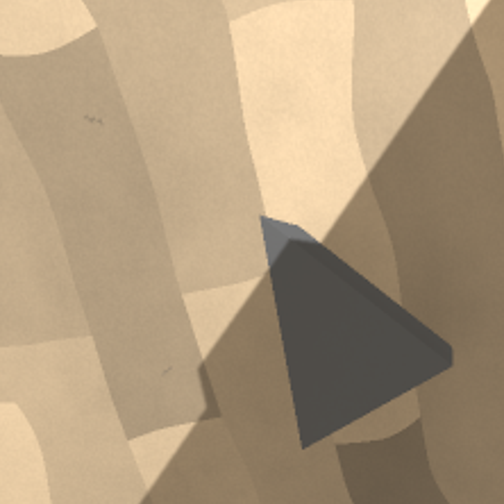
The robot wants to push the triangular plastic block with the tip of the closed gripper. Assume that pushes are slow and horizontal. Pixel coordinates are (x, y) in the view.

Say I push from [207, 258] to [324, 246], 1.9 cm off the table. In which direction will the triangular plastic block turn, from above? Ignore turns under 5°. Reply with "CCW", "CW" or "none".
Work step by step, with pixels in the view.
In the view, it goes mostly right.
The center of mass is at [351, 339].
The push's line passes above the center of mass.
Pushing right, above the center of mass, turns it clockwise.
Answer: CW
